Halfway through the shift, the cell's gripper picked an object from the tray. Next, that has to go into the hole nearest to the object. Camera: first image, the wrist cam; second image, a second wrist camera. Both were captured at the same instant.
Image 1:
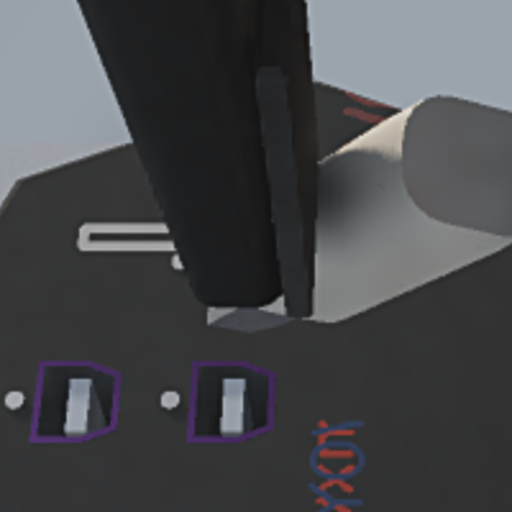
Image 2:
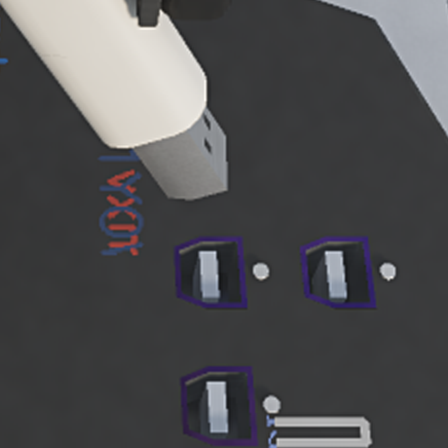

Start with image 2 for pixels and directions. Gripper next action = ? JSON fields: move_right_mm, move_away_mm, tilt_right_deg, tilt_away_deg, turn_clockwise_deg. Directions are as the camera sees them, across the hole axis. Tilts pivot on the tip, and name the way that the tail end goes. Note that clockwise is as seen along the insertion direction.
{"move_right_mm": 4.4, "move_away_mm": -0.9, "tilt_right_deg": 31, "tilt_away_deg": -8, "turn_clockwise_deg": 0}
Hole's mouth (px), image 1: (232, 401)
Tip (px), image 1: (246, 290)
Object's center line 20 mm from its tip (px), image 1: (336, 242)
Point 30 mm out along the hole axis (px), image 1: (202, 257)
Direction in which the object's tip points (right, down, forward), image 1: [-0.47, 0.21, 0.86]
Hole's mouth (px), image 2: (209, 271)
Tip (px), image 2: (198, 171)
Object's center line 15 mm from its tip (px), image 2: (142, 91)
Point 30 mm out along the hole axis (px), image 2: (236, 179)
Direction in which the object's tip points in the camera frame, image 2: [0.47, 0.66, 0.59]
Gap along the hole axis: 27.4 mm
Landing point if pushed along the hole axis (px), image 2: (179, 256)
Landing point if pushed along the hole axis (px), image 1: (268, 418)
